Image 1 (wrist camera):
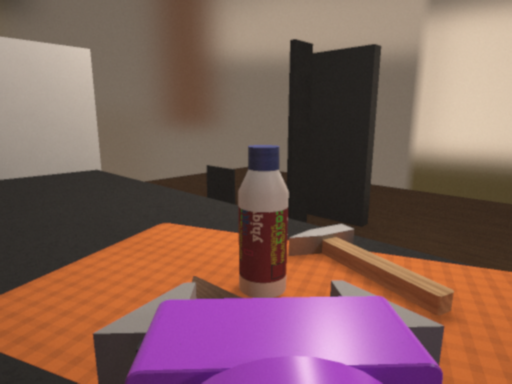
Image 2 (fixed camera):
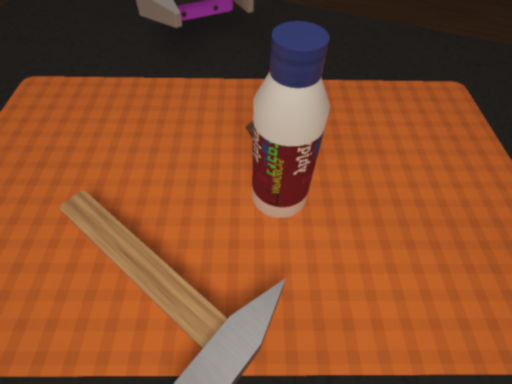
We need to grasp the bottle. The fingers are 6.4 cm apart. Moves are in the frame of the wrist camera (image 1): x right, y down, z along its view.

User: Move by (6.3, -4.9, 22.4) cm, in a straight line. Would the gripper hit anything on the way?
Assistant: Yes
